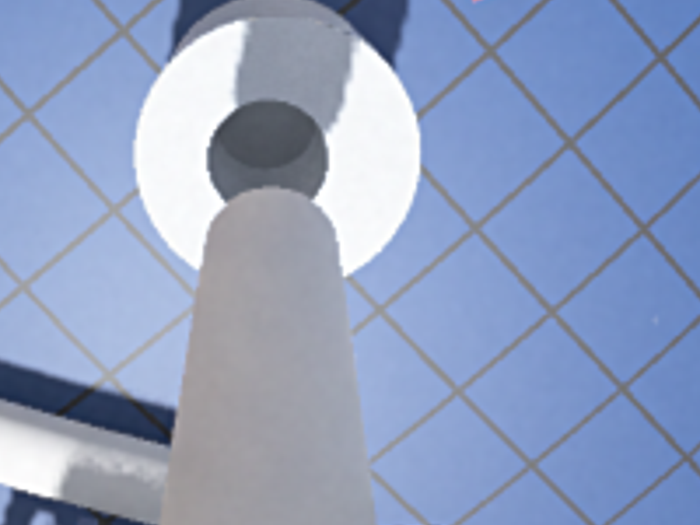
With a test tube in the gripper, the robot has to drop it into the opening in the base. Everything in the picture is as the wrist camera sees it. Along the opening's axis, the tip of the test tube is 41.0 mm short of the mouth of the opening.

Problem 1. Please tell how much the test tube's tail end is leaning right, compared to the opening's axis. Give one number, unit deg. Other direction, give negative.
-1

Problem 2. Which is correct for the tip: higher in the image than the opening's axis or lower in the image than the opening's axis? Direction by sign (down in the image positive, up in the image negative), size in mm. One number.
6.0

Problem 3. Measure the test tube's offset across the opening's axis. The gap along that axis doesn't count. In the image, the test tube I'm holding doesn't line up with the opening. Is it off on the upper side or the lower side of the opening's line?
lower

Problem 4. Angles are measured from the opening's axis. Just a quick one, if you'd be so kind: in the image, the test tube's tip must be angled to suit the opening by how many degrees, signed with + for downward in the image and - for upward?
+7°

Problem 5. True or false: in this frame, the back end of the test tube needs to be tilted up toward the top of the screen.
True

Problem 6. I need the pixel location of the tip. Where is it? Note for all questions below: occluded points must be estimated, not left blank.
(271, 247)

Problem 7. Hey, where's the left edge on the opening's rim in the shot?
(206, 160)

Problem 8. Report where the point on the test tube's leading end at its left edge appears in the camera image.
(210, 247)

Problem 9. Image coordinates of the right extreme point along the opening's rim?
(329, 159)

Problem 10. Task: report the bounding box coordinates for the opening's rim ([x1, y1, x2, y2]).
[206, 99, 329, 219]

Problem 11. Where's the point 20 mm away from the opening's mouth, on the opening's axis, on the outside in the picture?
(269, 183)

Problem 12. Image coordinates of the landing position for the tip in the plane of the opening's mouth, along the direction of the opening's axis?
(268, 189)

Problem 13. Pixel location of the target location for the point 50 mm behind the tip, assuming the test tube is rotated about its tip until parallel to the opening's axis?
(277, 363)

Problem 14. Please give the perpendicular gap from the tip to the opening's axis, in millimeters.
6.0 mm
